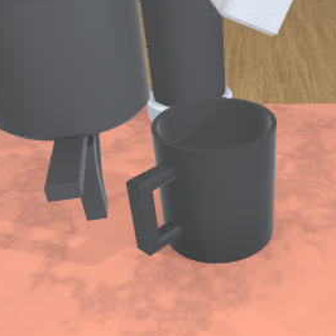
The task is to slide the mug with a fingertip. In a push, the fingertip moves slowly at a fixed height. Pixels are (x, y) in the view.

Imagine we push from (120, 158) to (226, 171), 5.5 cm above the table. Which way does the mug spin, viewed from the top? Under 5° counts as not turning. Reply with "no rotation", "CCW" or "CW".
CCW
